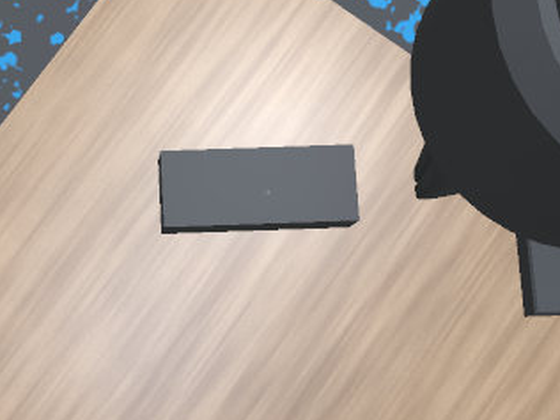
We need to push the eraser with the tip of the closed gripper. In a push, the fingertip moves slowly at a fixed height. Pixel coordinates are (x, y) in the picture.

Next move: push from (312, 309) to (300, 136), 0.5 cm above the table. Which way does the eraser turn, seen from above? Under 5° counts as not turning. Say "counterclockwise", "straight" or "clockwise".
counterclockwise
